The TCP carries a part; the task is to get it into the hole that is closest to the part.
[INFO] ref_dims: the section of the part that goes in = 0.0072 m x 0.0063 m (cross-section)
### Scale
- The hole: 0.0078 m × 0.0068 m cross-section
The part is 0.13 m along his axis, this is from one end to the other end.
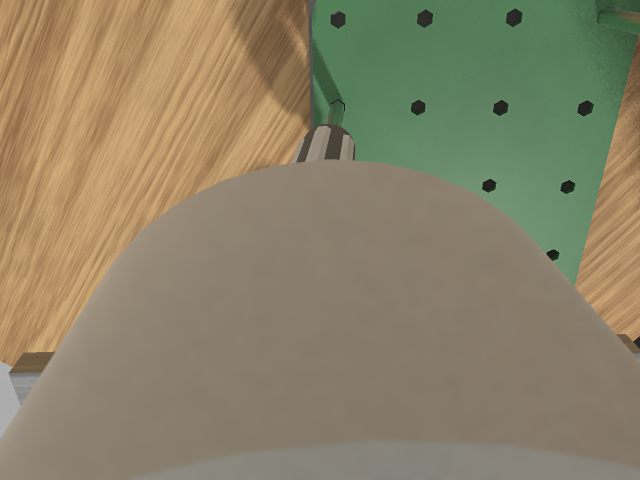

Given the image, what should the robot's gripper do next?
It's lined up and straight, so slide it straight in.
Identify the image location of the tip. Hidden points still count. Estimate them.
(337, 107)
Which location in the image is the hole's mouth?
(337, 107)
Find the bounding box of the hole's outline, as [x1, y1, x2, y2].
[330, 99, 344, 114]
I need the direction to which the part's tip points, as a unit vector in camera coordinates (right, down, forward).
[0.09, -0.47, 0.88]
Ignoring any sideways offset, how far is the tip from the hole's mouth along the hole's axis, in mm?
Unclear when looking along the axis: probably 0 to 11 mm. A side view would settle it.
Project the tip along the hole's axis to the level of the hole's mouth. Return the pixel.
(337, 106)
